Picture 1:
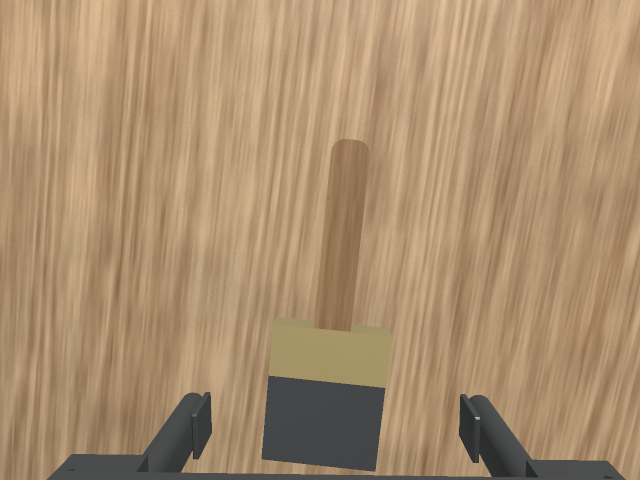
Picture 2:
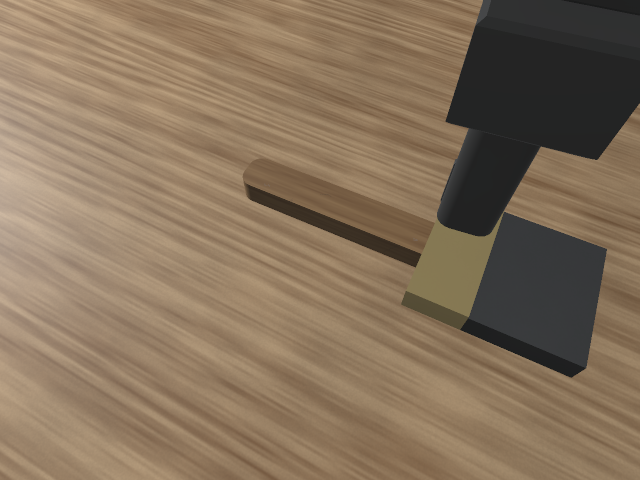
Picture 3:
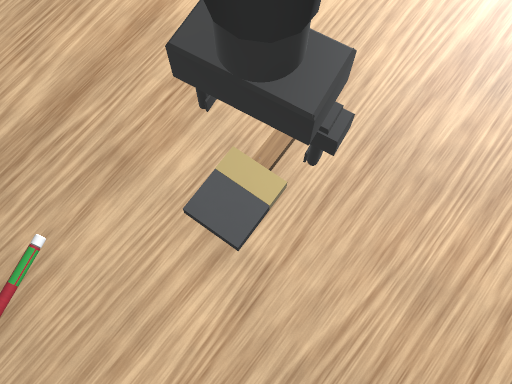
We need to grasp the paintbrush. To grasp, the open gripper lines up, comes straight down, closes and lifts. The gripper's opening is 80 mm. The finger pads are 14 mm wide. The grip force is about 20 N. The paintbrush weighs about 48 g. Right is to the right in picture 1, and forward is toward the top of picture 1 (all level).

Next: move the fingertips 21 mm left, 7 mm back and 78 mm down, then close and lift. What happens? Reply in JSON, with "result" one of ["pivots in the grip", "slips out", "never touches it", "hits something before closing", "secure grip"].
{"result": "hits something before closing"}

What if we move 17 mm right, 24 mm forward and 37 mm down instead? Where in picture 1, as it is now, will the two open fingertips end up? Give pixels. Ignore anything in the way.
(276, 310) and (478, 311)

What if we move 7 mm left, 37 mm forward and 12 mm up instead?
(173, 310) and (451, 310)

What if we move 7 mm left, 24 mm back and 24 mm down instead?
(213, 440) and (421, 442)

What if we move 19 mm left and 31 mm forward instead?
(149, 317) and (401, 318)

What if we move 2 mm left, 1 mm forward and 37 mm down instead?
(231, 365) and (429, 366)

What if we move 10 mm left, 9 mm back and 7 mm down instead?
(188, 425) and (422, 428)

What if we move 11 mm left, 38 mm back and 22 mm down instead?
(201, 475) and (409, 478)
